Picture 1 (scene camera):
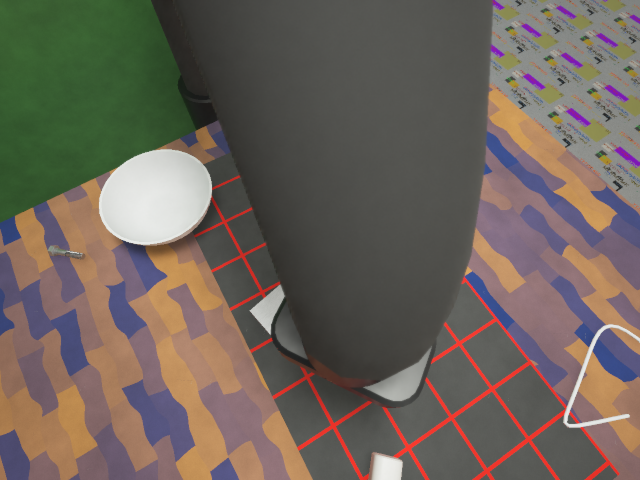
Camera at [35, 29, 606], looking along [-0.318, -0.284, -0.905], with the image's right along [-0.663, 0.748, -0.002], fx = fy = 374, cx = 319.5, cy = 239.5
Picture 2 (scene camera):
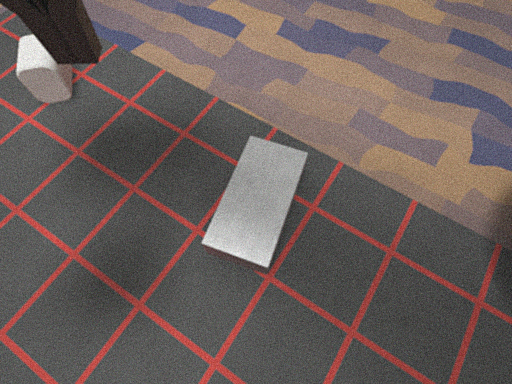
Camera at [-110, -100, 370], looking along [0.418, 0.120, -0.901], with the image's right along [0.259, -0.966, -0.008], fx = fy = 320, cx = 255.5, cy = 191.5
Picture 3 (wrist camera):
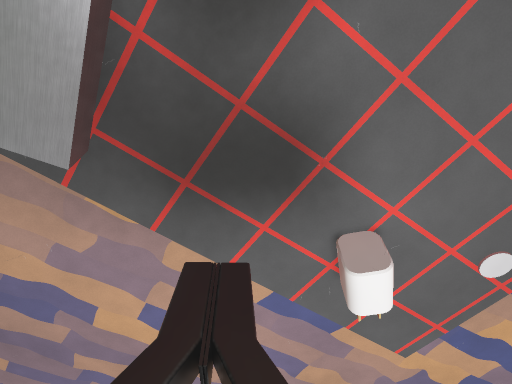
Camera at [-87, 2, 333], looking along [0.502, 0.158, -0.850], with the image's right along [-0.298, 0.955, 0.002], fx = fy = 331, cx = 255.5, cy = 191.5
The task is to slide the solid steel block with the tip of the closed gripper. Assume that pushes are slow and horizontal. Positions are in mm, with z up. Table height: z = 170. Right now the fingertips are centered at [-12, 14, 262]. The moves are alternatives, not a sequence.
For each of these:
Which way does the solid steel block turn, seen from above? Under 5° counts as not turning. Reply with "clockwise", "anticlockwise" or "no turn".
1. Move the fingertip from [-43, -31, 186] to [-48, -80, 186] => anticlockwise
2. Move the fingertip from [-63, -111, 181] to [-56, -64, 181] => clockwise
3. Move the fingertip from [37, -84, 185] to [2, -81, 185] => no turn
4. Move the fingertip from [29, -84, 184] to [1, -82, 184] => no turn
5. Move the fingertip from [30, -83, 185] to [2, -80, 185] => no turn
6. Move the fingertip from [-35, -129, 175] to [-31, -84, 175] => no turn
